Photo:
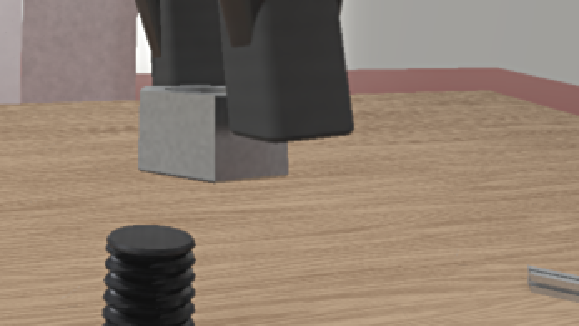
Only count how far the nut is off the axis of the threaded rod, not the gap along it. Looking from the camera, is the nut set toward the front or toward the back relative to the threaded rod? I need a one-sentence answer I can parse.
It is set toward the back.
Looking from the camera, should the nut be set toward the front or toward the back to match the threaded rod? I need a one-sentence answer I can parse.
It should be set toward the front.
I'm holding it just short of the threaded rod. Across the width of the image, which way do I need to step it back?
To the left.
